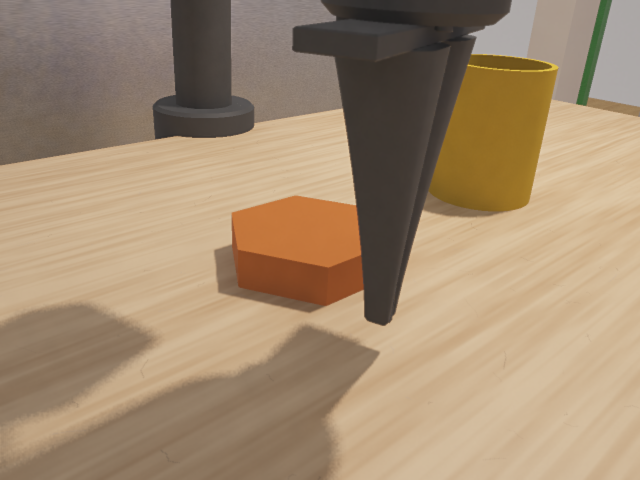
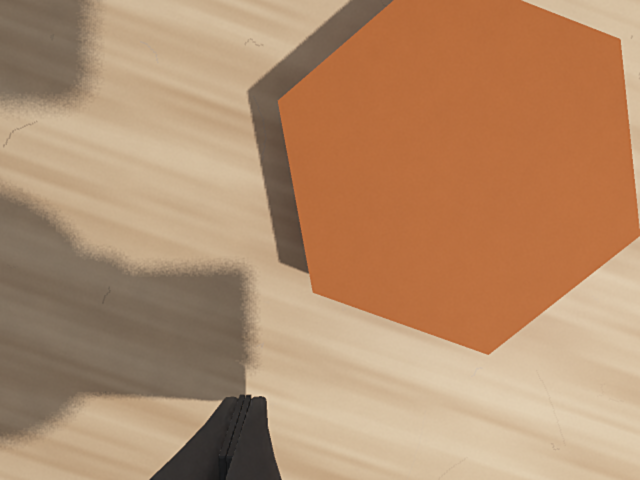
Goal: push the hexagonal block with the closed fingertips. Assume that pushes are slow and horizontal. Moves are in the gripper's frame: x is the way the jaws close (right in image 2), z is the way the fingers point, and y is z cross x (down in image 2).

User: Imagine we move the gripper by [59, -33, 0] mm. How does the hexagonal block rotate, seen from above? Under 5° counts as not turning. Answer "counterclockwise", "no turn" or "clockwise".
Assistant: counterclockwise
